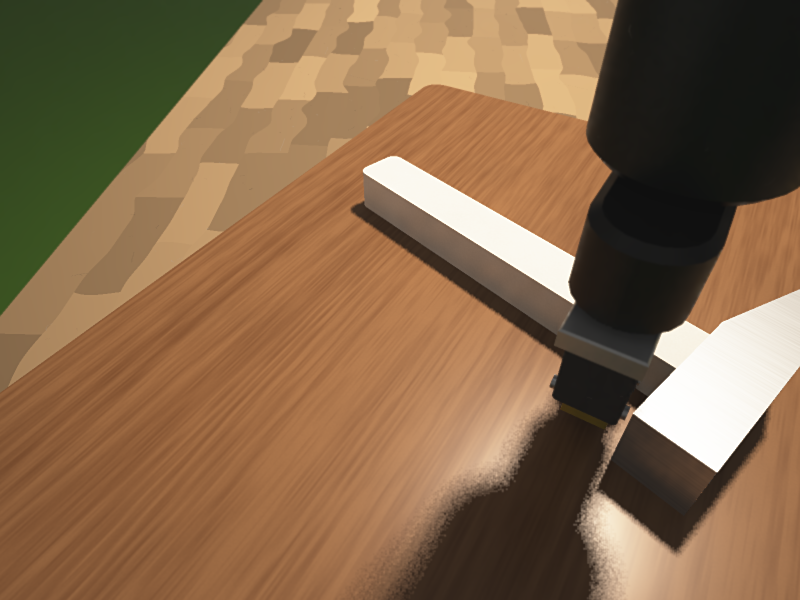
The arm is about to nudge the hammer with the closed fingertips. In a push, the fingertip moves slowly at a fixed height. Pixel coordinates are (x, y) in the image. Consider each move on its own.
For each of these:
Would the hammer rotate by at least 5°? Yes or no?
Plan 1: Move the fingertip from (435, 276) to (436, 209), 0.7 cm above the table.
Yes
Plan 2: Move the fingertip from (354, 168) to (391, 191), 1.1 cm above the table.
No
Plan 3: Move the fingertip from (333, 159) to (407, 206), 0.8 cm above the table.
No
